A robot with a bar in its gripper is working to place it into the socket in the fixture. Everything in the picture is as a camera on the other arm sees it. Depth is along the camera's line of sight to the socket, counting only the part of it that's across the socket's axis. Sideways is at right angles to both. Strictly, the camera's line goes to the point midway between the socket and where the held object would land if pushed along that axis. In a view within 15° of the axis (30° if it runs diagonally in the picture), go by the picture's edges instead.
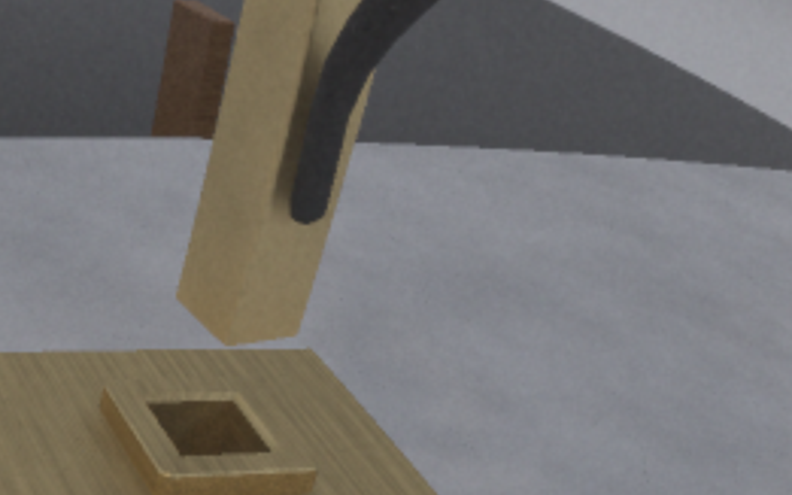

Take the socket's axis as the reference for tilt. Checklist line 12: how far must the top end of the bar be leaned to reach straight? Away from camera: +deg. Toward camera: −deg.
4°

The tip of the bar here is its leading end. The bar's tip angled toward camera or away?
away

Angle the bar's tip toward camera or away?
toward

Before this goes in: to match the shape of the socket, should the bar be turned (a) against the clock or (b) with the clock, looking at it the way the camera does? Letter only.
b

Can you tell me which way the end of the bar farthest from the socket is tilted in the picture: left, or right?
Right

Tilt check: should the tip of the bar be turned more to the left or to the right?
right

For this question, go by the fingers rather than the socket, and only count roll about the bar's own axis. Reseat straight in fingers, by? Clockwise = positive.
+13°

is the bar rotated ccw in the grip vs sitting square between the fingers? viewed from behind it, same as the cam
yes

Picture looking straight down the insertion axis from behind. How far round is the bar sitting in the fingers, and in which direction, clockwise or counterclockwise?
13° counterclockwise
